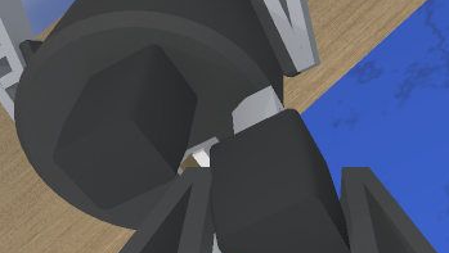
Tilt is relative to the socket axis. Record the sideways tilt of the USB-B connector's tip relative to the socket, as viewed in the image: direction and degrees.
Left, 6°
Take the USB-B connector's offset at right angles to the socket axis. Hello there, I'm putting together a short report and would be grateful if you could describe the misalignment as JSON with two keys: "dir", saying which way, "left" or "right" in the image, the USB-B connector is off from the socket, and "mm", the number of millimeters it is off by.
{"dir": "right", "mm": 7.6}
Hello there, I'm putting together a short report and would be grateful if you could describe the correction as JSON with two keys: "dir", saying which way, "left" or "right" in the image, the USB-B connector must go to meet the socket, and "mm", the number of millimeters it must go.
{"dir": "left", "mm": 7.6}
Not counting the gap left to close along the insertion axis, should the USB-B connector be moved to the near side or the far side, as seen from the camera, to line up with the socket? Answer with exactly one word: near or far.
far
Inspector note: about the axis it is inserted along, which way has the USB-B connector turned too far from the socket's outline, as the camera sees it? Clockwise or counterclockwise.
clockwise
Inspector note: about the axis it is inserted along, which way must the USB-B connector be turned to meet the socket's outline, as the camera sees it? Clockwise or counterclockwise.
counterclockwise
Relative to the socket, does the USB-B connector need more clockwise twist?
No.
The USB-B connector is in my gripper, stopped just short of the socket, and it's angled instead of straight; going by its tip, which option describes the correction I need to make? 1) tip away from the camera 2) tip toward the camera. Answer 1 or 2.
2
